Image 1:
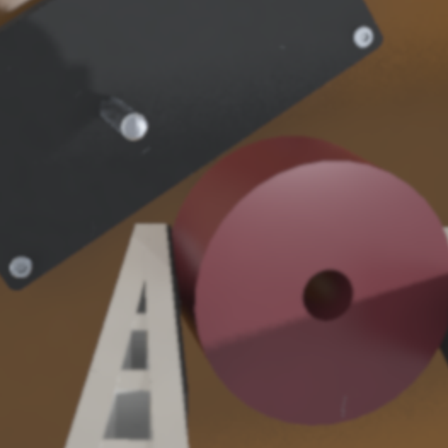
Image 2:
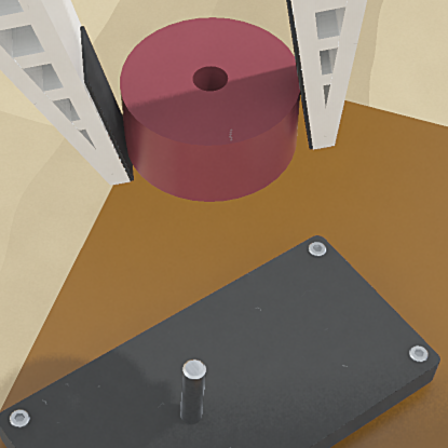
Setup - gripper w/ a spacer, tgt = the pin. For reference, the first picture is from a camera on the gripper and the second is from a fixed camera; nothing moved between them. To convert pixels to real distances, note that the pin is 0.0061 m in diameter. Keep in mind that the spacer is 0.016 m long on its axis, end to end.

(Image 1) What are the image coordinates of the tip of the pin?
[134, 127]

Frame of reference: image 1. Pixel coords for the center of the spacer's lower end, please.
[285, 254]

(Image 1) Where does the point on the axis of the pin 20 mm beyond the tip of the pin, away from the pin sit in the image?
[158, 145]

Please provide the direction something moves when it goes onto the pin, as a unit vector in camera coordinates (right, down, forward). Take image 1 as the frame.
[-0.21, -0.11, 0.97]

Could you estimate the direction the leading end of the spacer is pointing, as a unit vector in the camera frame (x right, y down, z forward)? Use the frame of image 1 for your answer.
[-0.15, -0.11, 0.98]

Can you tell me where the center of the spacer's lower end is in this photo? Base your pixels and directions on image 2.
[211, 137]

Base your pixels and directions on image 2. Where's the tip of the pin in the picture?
[194, 368]

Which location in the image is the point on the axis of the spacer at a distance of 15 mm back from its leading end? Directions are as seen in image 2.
[210, 81]

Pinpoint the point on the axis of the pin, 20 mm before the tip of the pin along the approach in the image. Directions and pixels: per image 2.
[197, 325]

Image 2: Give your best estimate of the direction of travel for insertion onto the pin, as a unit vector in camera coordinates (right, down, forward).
[-0.03, 0.57, 0.82]

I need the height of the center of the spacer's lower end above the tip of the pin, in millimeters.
88 mm

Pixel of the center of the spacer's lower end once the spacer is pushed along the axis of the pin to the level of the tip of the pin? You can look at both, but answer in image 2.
[194, 371]

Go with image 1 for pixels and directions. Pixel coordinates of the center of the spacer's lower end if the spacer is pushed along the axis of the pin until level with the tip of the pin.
[134, 132]

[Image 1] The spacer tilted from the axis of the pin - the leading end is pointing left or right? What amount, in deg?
Right, 3.4°

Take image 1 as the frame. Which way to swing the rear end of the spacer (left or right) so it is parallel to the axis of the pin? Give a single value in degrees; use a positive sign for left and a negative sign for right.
-3.4

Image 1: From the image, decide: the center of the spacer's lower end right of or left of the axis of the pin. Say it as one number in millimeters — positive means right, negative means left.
0

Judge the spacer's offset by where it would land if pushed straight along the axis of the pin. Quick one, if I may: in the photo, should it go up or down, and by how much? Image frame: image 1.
Up, 1 mm

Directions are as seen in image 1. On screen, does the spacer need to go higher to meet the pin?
Yes
